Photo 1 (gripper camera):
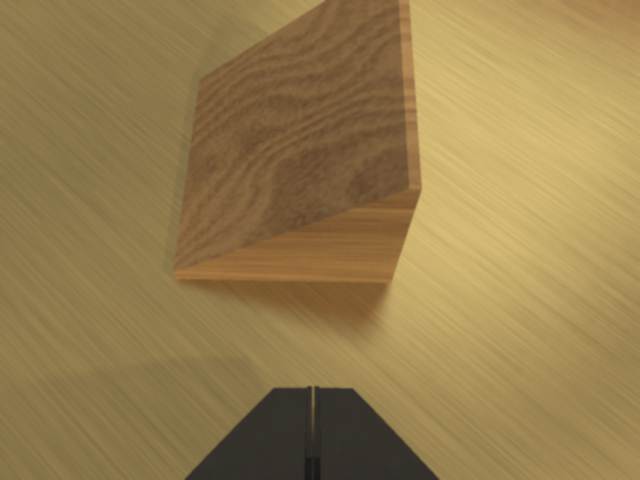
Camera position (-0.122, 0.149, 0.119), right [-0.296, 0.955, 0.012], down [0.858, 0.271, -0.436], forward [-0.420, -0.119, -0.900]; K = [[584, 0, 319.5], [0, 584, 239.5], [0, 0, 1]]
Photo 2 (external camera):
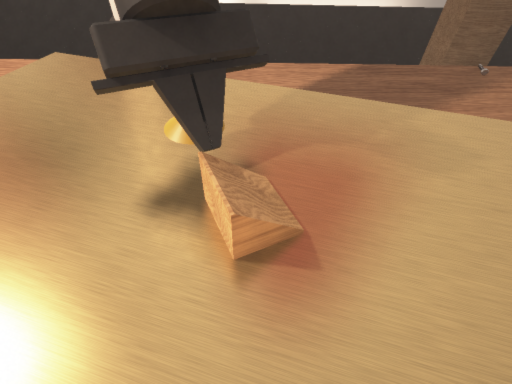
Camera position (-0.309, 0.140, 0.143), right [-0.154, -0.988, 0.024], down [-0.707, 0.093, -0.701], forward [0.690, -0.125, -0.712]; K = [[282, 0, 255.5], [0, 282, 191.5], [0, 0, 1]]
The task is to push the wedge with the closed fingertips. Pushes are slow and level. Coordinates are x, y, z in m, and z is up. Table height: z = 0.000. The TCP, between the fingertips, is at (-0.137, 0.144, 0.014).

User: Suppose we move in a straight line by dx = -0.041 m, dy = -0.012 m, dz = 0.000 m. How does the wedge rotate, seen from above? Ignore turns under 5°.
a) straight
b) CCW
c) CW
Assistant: a

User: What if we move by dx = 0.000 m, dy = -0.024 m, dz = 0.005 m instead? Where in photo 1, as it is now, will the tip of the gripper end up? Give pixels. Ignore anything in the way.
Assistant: (175, 373)

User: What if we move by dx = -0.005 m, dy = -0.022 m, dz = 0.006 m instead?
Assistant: (197, 350)
